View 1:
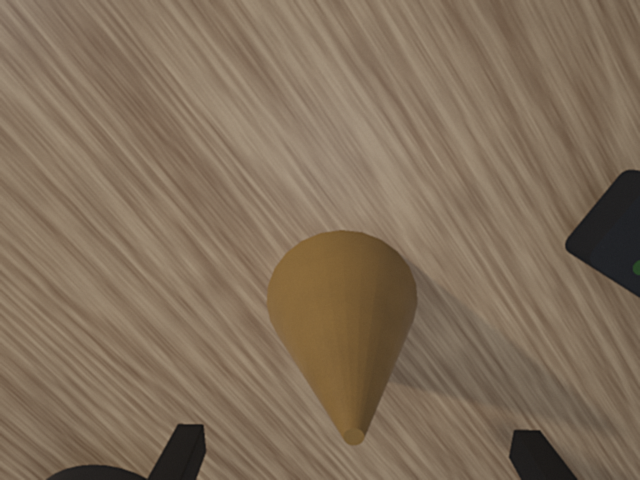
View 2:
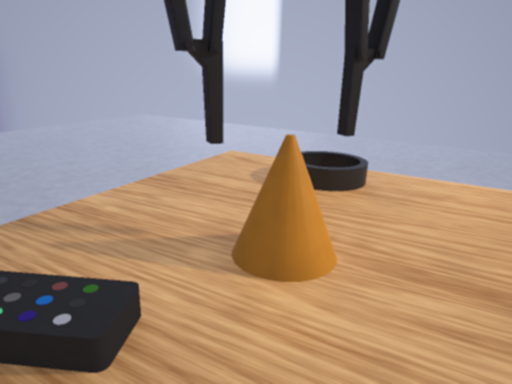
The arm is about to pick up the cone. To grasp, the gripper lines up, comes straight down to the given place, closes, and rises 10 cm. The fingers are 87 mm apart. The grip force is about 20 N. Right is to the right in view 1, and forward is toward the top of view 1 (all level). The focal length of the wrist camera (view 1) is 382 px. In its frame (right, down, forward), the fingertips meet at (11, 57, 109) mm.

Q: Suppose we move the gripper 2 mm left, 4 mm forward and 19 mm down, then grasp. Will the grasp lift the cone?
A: Yes

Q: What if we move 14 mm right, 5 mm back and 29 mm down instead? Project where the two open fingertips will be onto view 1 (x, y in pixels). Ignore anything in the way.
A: (268, 386) and (510, 390)
